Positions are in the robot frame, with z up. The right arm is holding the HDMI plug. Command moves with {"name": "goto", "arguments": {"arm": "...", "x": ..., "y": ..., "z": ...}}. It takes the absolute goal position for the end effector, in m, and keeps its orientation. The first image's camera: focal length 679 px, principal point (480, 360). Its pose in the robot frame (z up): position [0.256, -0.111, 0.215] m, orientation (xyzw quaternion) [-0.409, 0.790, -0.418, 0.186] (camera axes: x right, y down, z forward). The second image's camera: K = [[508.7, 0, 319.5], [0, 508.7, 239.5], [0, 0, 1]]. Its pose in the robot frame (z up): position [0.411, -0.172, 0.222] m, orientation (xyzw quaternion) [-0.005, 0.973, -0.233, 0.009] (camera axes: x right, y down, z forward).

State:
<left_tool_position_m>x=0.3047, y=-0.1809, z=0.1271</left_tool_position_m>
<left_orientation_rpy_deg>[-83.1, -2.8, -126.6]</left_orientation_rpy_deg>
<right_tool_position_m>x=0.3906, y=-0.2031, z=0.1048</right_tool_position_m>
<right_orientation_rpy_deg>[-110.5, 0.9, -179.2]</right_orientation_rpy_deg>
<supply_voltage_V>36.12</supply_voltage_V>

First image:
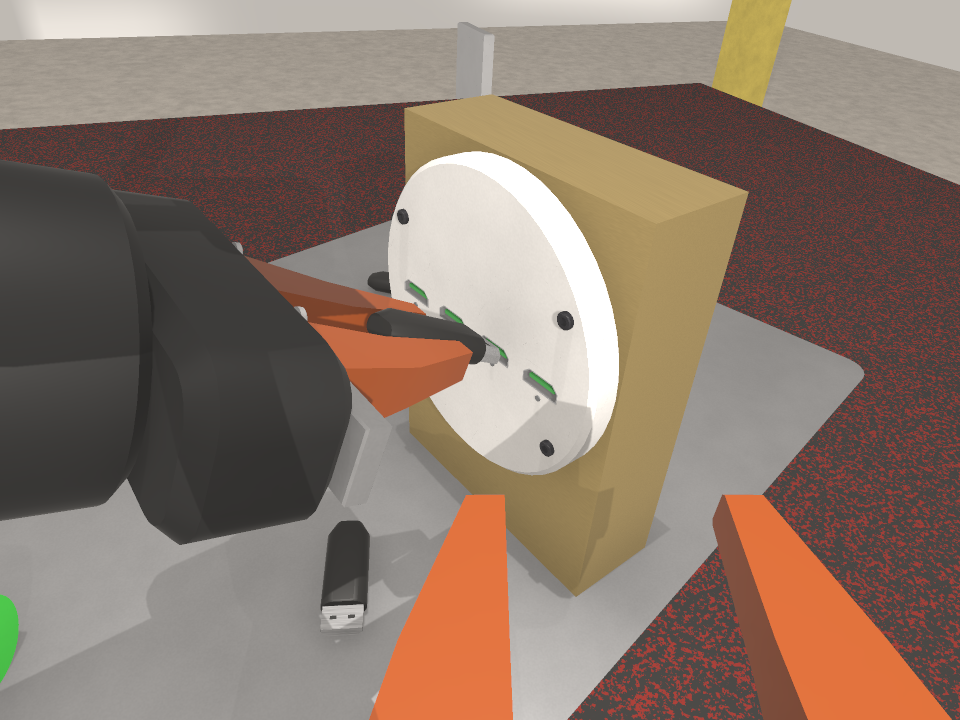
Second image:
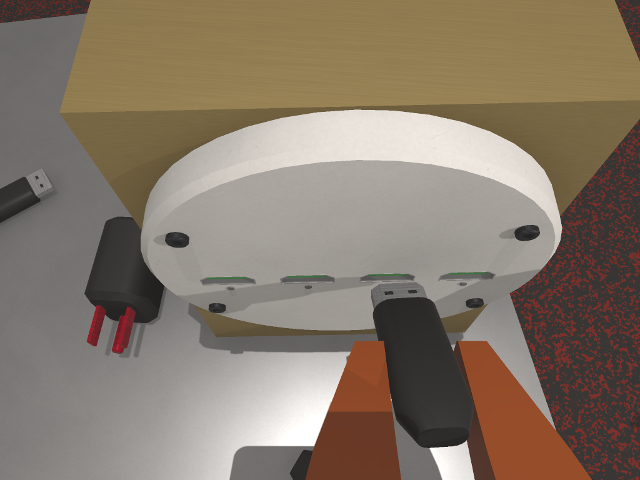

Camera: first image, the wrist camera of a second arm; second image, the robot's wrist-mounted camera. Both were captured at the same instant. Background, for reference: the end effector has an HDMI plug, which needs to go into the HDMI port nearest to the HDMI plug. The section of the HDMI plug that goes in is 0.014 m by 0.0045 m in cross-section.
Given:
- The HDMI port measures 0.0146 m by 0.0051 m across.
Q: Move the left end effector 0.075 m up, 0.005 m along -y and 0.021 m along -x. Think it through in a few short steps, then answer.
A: Now at x=0.3047, y=-0.1809, z=0.1271
Move by x=-0.0210, y=-0.0050, z=0.0750
x: 0.3047 - 0.0210 = 0.2837
y: -0.1809 - 0.0050 = -0.1859
z: 0.1271 + 0.0750 = 0.2021
=> {"name": "goto", "arguments": {"arm": "left", "x": 0.2837, "y": -0.1859, "z": 0.2021}}
